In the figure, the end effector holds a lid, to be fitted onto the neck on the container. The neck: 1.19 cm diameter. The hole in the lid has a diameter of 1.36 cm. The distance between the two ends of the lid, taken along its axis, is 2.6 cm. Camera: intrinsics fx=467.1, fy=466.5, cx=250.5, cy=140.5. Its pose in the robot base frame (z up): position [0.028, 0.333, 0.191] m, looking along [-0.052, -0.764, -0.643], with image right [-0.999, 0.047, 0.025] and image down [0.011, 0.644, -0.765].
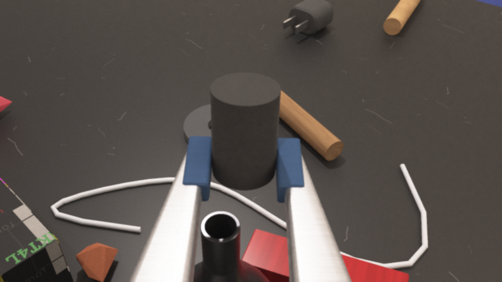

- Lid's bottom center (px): (243, 170)
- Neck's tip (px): (220, 225)
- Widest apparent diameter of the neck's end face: 40 px
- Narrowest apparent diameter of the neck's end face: 31 px
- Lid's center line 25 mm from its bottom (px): (245, 92)
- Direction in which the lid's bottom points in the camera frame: [-0.03, 0.82, 0.57]
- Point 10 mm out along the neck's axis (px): (219, 203)
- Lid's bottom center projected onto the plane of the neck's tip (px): (242, 212)
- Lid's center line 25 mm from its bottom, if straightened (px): (245, 97)
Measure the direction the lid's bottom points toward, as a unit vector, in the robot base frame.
[0.01, 0.10, -1.00]
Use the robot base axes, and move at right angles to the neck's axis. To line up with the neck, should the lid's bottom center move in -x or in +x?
+x
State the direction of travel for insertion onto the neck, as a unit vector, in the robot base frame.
[0.00, 0.00, -1.00]
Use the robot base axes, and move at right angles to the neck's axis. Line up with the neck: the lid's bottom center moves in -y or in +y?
+y
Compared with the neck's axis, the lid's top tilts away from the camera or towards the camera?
Away
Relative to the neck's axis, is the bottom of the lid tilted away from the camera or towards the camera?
Towards
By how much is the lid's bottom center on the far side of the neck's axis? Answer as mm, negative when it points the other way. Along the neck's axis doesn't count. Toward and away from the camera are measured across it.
+5.1
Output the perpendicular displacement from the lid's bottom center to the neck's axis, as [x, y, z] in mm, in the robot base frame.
[6.8, 5.0, 0.0]
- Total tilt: 5°
